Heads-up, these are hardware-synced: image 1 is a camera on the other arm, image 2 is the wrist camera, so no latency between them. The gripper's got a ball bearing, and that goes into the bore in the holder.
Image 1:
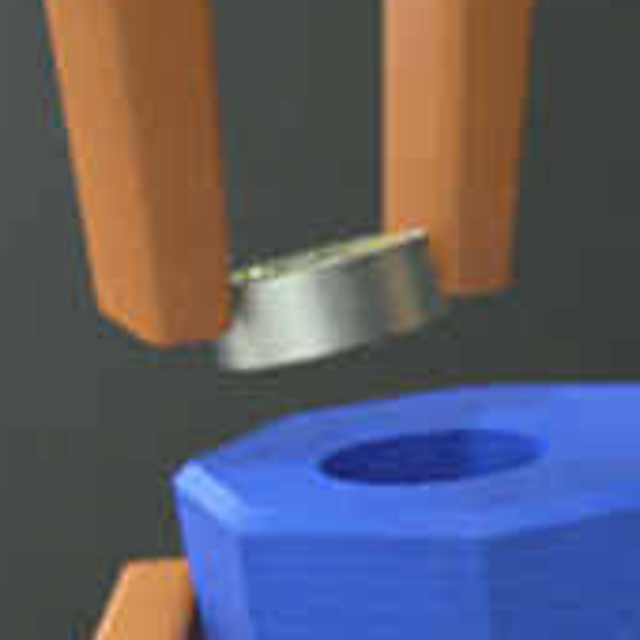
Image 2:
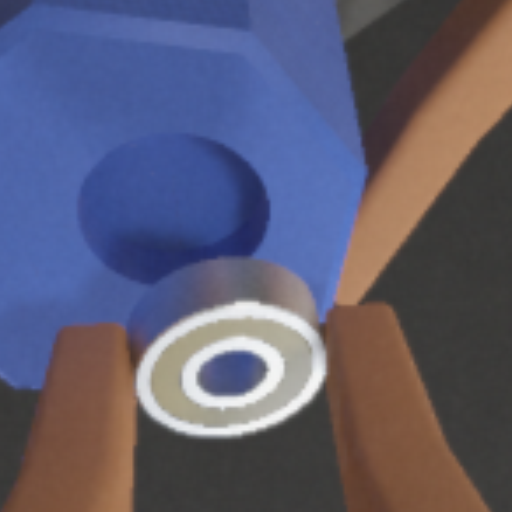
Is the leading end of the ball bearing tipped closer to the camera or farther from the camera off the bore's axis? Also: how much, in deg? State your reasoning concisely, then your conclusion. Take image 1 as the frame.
If it were straight, the ball bearing would be seen about 82° from end-on
It's seen about 84° from end-on
Its tail end leans 84 - 82 = 2° farther from the camera, so its leading end points closer to the camera
Final answer: Closer, 2°

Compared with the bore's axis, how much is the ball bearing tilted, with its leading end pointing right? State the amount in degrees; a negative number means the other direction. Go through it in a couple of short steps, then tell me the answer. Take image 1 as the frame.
Leading end at (335, 336)
10 mm back along its center line: (305, 233)
If it were straight, that would be at (321, 231)
The difference has a component of 16.1 px left
At about 10.48 px/mm, that's 16.1 / 10.48 = 1.5 mm
Its tail end leans asin(1.5 / 10) = 9° that way, so its leading end points right
Final answer: +9

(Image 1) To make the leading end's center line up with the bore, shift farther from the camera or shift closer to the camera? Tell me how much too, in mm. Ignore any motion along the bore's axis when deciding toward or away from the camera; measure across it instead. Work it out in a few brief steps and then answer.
Image 1: leading end at (335, 336), bore at (434, 455)
Image 2: leading end at (222, 326), bore at (174, 214)
Let g be the gap along the axis, d the offset away from image 1's camera, and s the offset to the right in image 1
s ≈ -8.3 mm
In image 1 it looks 12.5 mm out along the axis: 0.98 g + 0.22 d + 0.01 s = 12.5
In image 2 it looks 13.4 mm out along the axis: 0.6 g + 0.71 d - 0.36 s = 13.4
Solving: g = 11.8 mm, d = 4.7 mm
Final answer: Closer, 4.7 mm
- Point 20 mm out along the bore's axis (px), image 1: (411, 248)
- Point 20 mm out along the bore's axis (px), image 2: (177, 323)
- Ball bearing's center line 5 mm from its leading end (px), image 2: (228, 357)
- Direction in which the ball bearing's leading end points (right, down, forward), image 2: [-0.21, -0.79, 0.58]
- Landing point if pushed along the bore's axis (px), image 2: (217, 264)
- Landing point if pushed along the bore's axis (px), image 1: (351, 453)

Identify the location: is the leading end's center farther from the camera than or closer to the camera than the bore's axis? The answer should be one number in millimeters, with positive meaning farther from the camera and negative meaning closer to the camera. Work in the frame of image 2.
+8.0

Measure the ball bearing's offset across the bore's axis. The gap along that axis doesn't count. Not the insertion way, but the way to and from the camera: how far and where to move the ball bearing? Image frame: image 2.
8.0 mm closer to the camera
